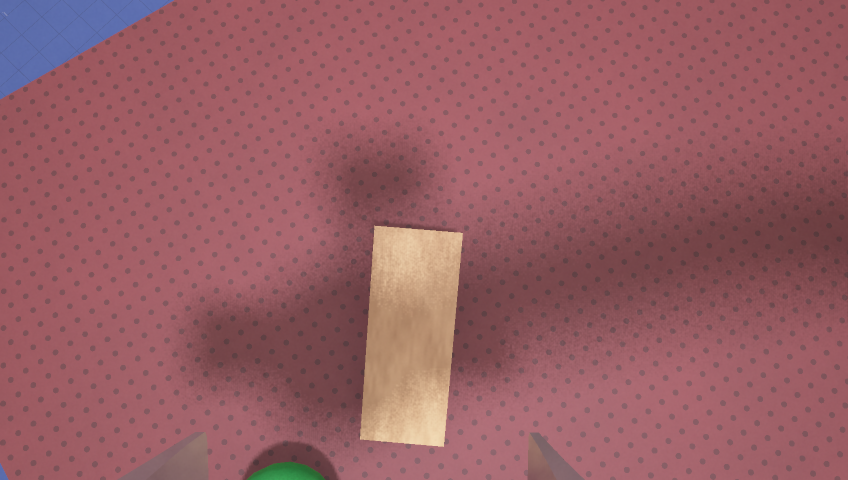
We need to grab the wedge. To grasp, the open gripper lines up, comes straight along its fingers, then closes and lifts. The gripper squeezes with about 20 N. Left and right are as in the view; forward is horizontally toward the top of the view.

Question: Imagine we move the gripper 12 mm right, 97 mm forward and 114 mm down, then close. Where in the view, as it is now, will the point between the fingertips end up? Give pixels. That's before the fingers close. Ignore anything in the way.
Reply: (421, 188)

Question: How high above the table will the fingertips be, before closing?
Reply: 24 mm

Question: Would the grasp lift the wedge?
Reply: No

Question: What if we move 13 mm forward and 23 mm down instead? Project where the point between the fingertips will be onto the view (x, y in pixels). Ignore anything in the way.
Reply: (376, 395)

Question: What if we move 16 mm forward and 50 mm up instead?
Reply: (340, 422)
